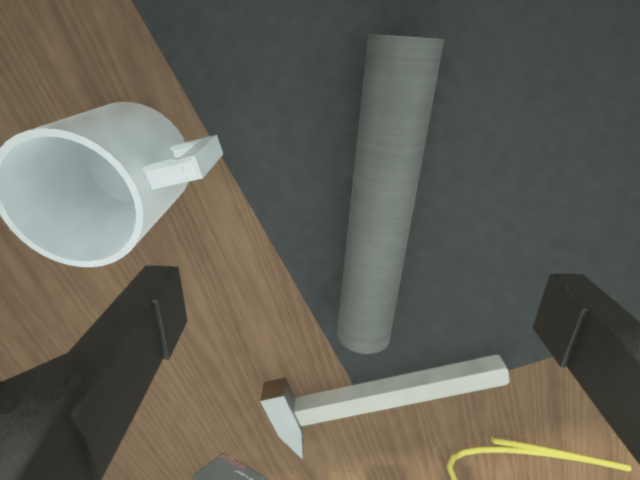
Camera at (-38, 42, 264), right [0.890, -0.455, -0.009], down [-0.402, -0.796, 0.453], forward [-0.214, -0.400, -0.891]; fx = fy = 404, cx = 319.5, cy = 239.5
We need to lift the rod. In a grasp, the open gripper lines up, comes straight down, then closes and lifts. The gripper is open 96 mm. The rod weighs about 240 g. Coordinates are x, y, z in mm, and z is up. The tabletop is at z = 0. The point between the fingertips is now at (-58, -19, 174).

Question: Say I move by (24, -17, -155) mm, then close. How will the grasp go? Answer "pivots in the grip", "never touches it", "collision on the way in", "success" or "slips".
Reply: success

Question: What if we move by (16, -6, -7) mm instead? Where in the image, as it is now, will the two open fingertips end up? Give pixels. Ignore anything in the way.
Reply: (250, 274) and (591, 280)

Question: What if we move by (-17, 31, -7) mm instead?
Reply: (69, 216) and (433, 223)
